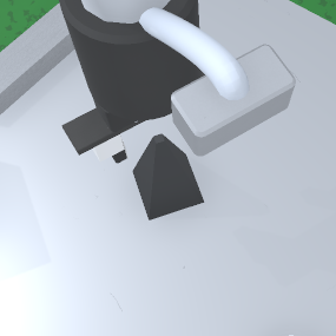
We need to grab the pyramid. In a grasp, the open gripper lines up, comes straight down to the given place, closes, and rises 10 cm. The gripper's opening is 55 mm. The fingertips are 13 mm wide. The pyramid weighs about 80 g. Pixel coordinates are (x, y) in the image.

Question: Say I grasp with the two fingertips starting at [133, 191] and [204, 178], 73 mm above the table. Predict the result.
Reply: The fingers miss it, and close on air.
